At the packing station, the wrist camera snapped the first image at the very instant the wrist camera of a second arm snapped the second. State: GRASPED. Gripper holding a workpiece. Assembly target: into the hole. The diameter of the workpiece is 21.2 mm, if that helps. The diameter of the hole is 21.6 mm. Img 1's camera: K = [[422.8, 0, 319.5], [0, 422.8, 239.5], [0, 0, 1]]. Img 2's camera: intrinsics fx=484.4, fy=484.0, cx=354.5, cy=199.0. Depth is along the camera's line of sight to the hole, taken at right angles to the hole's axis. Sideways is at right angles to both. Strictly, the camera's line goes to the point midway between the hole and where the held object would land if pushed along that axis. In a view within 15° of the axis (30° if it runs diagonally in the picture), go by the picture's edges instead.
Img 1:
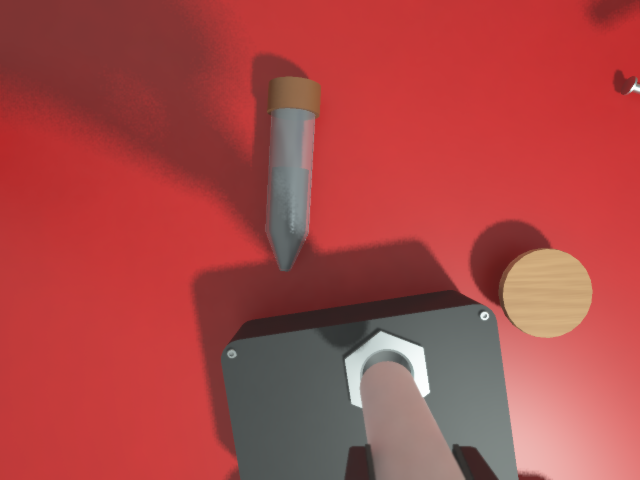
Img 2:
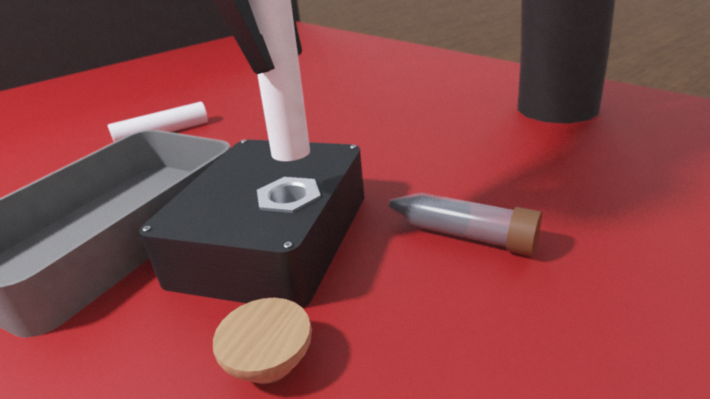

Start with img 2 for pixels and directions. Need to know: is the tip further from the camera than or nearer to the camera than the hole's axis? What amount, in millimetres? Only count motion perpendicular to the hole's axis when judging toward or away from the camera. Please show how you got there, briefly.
Img 2: tip at (291, 152), hole at (288, 192)
Img 1: tip at (387, 388), hole at (387, 375)
Let g be the gap along the axis, d the offset away from img 2's camera, and s the offset to the right in img 2
s ≈ 5.5 mm
In img 2 it looks 21.5 mm out along the axis: 0.87 g + 0.49 d - 0.01 s = 21.5
In img 1 it looks -1.8 mm across the axis (right is positive): -0.97 d - 0.22 s = -1.8
Solving: g = 24.4 mm, d = 0.6 mm
=> further, 0.6 mm
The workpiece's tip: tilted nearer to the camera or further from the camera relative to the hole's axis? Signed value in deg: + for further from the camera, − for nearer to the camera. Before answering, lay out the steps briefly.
Tip at (291, 152)
50 mm back along its center line: (277, 62)
If it were straight, that would be at (275, 63)
The difference has a component of 0.7 px further from the camera
At about 0.52 px/mm, that's 0.7 / 0.52 = 1.3 mm
Its rear end leans asin(1.3 / 50) = 1° that way, so its tip points nearer to the camera
=> -1
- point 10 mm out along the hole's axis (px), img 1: (391, 384)
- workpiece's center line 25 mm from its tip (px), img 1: (397, 419)
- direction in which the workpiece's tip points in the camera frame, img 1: [0.03, -0.04, 1.00]
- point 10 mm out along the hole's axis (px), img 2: (285, 177)
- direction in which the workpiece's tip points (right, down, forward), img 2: [0.07, 0.87, 0.49]
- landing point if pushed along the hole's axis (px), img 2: (297, 190)
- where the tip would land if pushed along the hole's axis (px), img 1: (378, 366)
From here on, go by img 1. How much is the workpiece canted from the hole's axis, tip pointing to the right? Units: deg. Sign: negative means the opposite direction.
2
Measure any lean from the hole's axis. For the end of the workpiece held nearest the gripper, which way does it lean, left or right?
left
